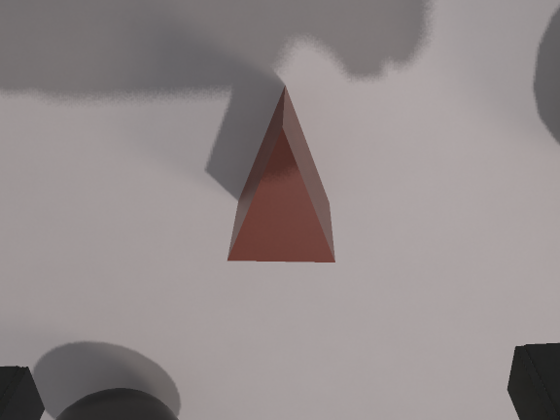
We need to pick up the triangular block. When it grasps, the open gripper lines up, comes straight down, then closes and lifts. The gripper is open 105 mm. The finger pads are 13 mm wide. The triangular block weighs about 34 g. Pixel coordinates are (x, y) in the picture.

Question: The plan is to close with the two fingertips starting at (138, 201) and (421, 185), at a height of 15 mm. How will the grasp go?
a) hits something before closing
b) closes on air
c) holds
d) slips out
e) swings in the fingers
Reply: c
